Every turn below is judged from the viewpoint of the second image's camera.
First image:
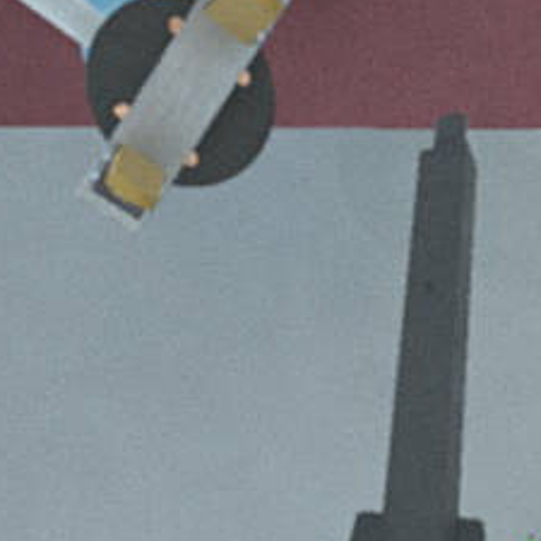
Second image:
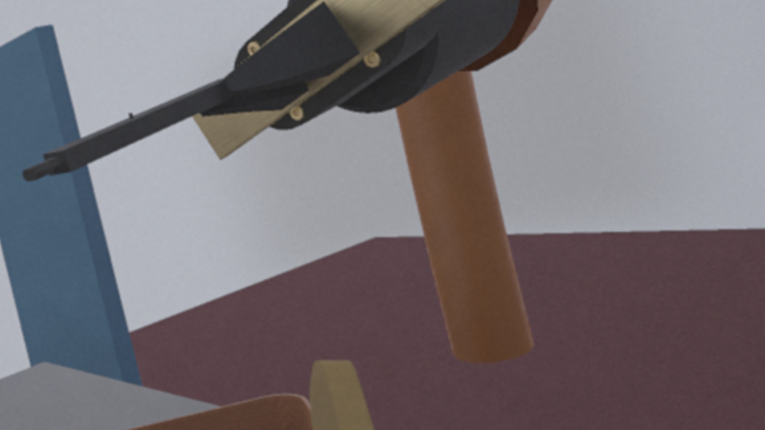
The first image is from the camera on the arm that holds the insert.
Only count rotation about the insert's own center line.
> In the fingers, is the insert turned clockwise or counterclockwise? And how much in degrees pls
21° clockwise
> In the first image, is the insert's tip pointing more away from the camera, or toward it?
Away
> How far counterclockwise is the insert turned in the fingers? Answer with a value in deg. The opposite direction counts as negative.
-21
